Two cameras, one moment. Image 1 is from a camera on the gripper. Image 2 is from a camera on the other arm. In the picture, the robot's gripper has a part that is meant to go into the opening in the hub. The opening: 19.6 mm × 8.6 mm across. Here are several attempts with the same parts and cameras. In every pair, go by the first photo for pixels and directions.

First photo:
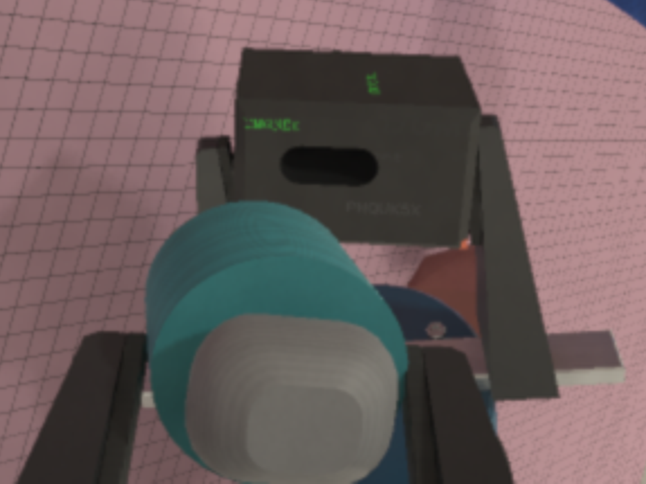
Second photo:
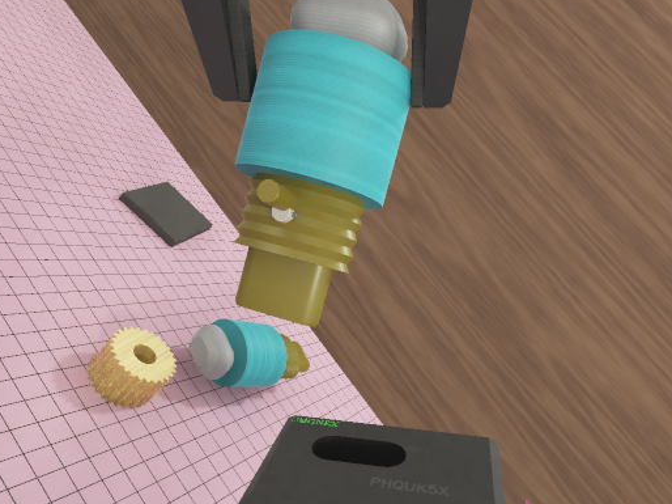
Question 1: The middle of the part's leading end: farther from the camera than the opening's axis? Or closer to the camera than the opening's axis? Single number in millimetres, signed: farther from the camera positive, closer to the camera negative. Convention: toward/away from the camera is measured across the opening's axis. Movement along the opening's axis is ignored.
-2.1
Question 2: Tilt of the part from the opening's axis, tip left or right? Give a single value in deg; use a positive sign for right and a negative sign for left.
-10.6
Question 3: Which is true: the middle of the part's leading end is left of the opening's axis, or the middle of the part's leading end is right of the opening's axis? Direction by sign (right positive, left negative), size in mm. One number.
-17.6
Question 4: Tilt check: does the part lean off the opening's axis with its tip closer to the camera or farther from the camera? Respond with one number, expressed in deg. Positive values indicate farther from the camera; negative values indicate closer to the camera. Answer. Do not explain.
18.7
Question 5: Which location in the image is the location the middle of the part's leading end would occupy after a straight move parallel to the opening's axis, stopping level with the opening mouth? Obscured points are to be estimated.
(239, 153)
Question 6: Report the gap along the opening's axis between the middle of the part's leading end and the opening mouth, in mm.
27.3

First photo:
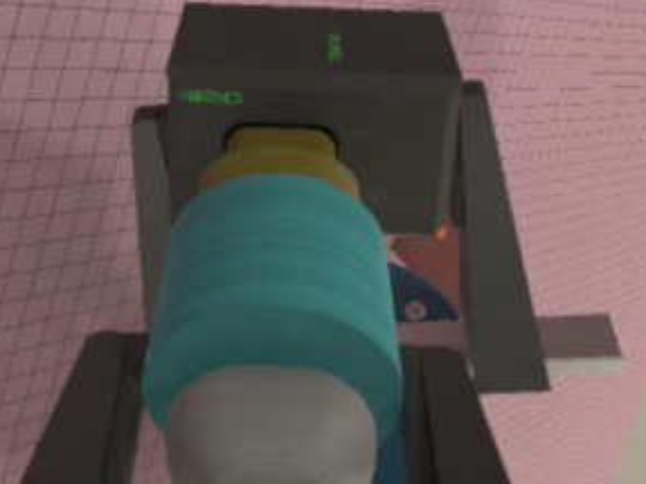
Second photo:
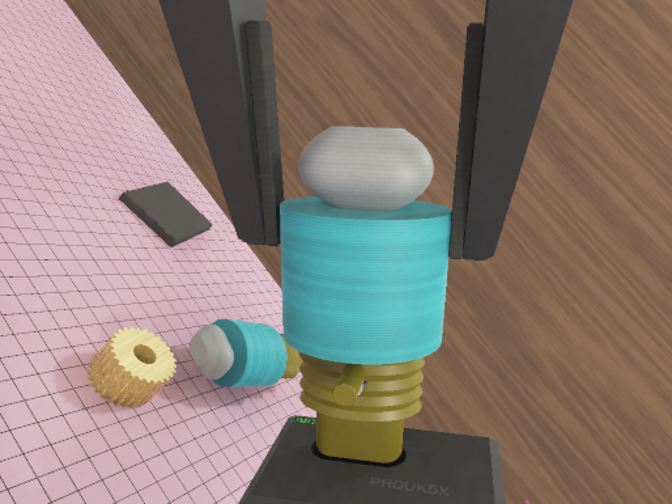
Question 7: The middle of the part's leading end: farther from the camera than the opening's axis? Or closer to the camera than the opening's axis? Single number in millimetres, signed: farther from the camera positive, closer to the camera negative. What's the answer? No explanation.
0.0
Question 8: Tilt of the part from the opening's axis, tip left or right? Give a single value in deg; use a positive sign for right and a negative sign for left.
0.0
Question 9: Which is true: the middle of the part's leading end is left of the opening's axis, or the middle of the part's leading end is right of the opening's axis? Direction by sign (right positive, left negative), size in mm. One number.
0.0
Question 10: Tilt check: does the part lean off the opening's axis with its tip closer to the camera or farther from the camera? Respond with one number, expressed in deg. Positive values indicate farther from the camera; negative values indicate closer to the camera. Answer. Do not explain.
0.0
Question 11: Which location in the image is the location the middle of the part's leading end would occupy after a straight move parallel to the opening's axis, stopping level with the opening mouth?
(280, 145)
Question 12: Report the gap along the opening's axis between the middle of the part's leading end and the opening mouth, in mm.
0.1

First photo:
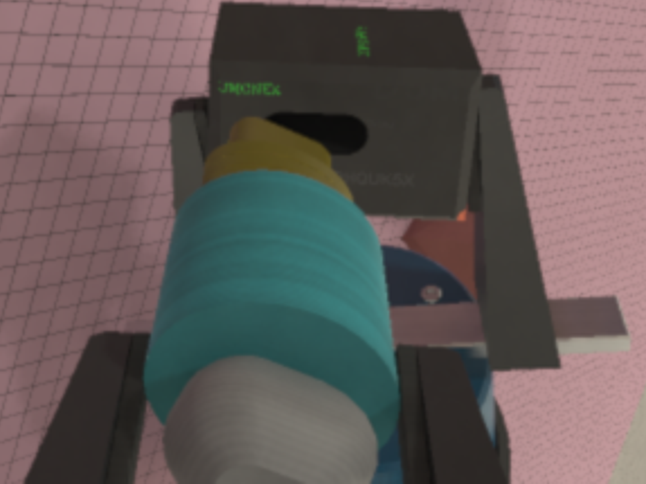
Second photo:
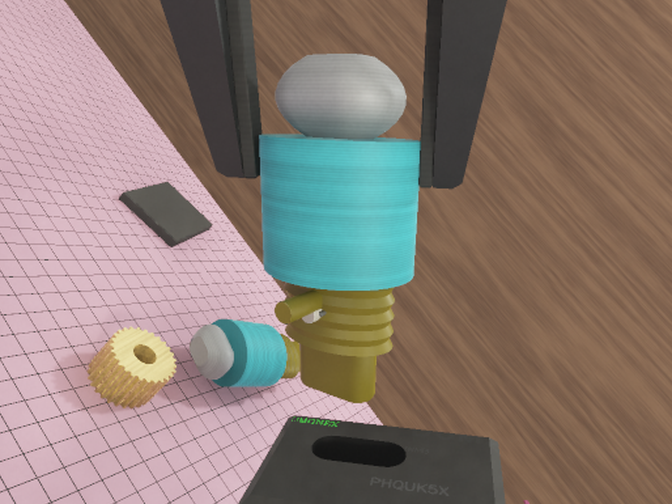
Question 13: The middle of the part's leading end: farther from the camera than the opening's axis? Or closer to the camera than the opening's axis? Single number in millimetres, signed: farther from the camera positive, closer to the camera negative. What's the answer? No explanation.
-5.0
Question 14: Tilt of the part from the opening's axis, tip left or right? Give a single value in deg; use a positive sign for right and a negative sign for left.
0.0
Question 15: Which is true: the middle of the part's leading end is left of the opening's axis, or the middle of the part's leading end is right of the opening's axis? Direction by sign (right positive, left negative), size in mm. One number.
-5.7
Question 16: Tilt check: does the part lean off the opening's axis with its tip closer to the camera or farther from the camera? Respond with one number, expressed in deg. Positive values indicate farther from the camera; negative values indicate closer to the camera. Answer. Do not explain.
0.0
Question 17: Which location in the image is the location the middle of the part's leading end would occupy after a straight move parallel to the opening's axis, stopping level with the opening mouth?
(281, 109)
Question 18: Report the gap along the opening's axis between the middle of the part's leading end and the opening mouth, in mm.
11.2

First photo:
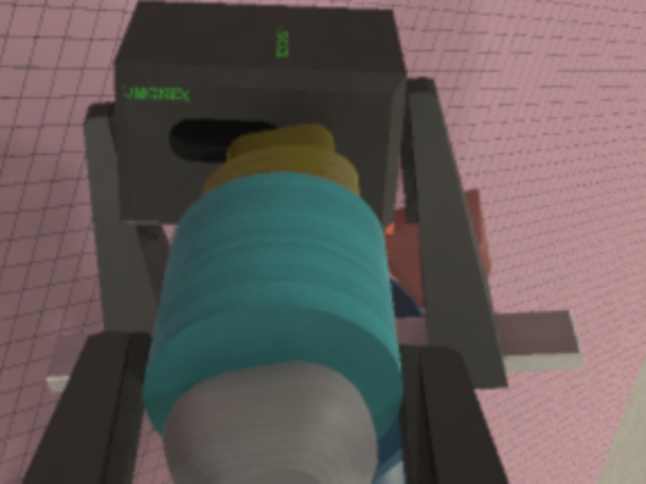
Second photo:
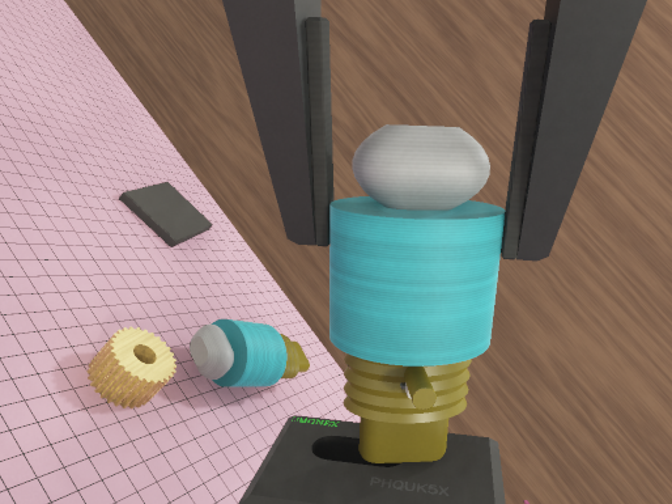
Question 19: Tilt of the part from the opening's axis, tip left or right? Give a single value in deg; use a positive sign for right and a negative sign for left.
0.0
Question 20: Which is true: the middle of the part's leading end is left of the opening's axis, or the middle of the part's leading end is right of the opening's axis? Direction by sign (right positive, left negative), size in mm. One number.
8.9
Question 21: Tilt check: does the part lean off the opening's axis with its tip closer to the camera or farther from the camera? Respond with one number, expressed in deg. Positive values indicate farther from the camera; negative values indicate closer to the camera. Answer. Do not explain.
0.0
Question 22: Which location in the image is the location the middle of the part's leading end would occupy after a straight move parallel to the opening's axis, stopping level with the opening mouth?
(280, 143)
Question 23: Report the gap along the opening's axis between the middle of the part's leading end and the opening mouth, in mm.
0.7

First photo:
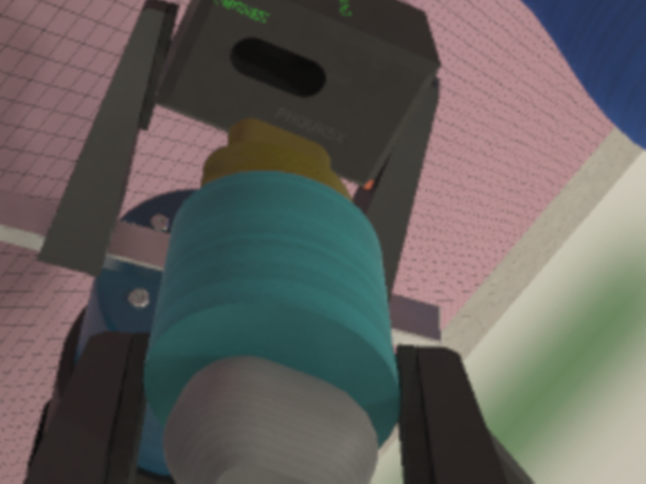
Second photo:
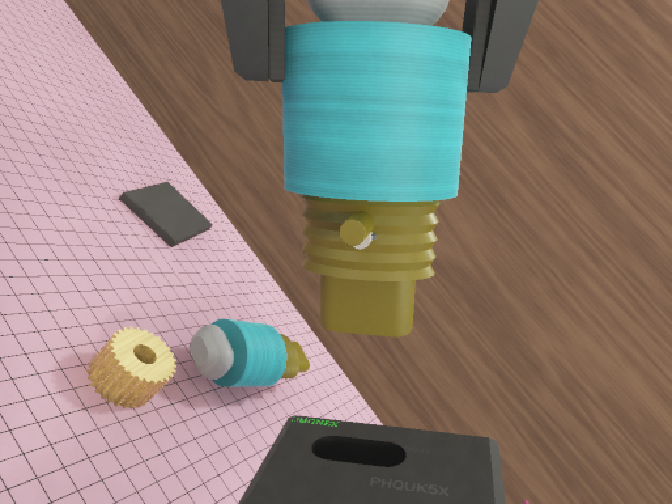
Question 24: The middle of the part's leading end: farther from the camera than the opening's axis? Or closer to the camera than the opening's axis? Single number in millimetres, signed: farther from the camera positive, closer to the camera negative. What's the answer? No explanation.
-0.3
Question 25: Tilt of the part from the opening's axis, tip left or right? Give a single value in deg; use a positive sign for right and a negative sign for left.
-0.2
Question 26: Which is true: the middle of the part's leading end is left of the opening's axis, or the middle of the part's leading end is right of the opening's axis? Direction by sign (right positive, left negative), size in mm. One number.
0.7
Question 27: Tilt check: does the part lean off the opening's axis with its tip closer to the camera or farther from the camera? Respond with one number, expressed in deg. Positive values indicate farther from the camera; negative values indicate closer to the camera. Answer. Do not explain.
0.2
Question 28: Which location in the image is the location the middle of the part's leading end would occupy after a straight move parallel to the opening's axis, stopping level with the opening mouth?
(281, 66)
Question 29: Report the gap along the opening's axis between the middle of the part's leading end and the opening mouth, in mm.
26.8

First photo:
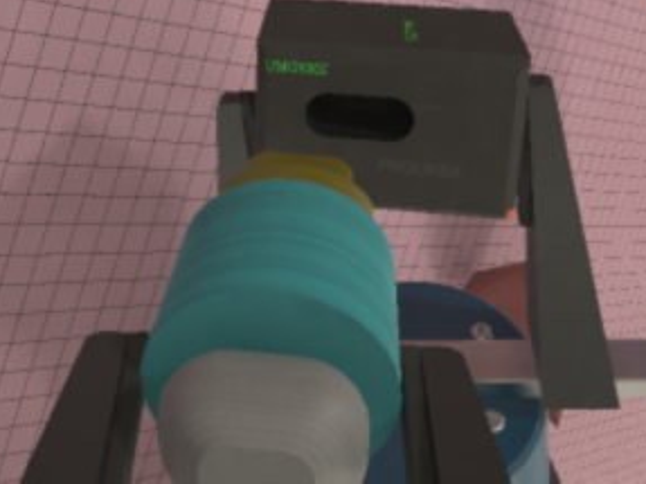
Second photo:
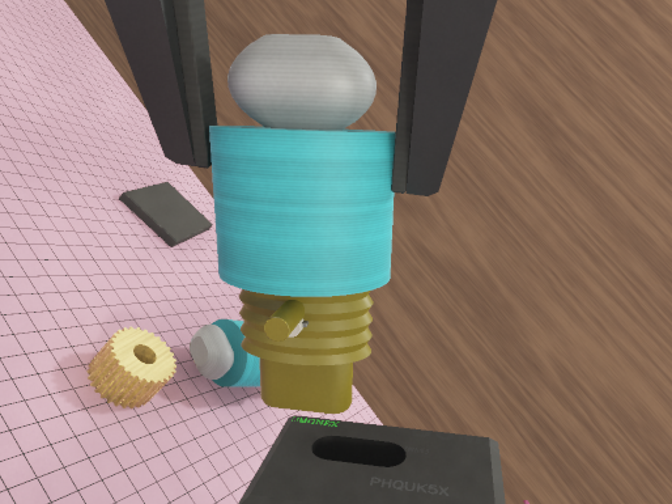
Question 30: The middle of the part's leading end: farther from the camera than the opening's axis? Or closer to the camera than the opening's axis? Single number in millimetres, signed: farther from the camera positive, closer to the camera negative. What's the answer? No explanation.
4.8
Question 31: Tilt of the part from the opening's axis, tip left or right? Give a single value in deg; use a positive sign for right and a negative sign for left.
0.0
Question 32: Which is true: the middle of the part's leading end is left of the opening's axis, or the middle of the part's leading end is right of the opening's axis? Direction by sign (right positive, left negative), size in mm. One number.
-9.5
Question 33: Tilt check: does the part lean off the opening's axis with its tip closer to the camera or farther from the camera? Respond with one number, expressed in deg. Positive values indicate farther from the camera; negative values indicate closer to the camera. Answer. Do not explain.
0.0
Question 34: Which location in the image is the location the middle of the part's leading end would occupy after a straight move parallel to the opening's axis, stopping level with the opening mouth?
(304, 136)
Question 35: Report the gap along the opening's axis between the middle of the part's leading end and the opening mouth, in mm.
12.6
